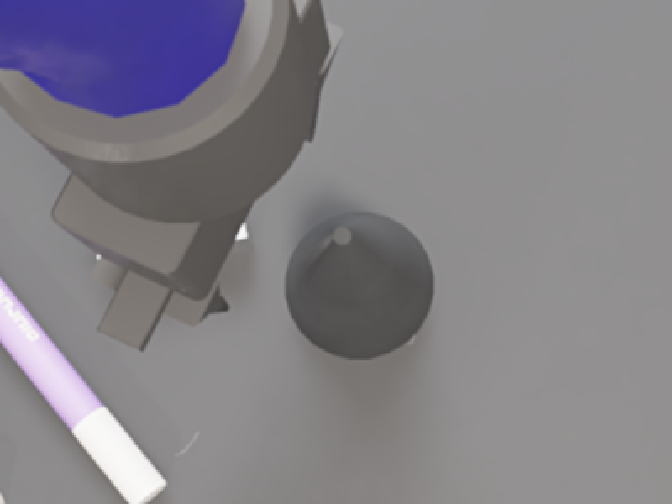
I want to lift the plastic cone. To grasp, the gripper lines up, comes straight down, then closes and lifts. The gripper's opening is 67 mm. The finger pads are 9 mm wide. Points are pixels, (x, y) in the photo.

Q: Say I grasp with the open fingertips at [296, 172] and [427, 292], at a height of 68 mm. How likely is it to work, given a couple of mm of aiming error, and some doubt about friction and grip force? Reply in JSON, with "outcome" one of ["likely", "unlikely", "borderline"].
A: {"outcome": "borderline"}
